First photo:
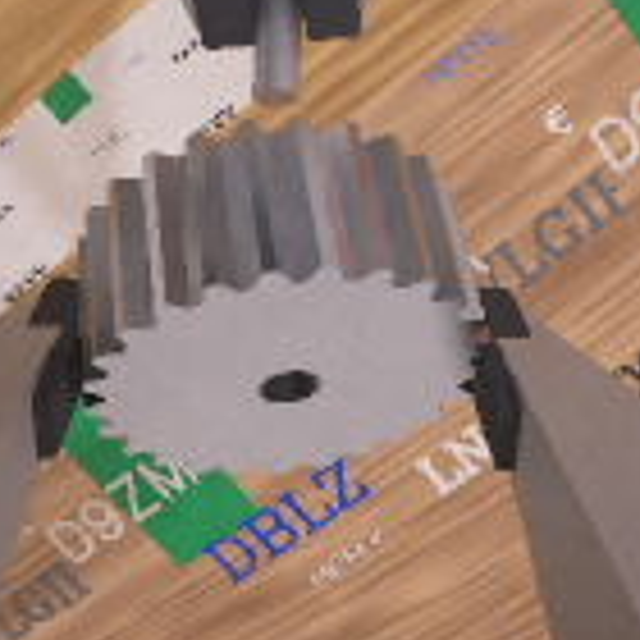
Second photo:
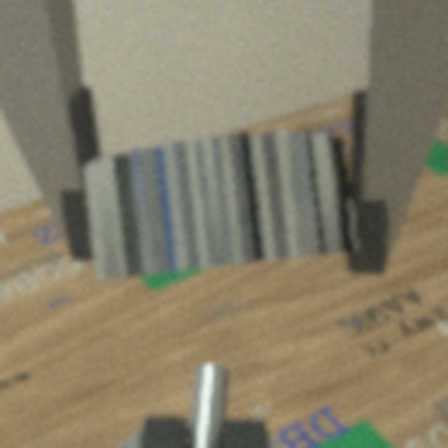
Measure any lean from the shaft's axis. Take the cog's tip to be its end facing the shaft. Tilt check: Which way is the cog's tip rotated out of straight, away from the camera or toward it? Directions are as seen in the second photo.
The tip is rotated 19° away from the camera.
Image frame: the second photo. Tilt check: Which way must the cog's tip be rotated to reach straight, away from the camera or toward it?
The tip must be rotated 19° toward the camera.
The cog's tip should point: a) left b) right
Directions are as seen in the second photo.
a
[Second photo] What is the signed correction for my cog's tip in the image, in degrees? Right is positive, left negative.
-12°
